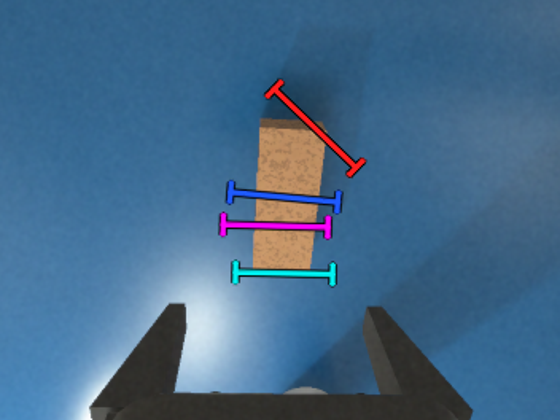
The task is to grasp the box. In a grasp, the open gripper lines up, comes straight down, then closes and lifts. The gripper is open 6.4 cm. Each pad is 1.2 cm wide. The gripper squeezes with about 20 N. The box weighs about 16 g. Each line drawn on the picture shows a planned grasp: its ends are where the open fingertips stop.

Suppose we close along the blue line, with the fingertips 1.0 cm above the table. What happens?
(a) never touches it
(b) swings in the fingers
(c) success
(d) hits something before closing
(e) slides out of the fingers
c
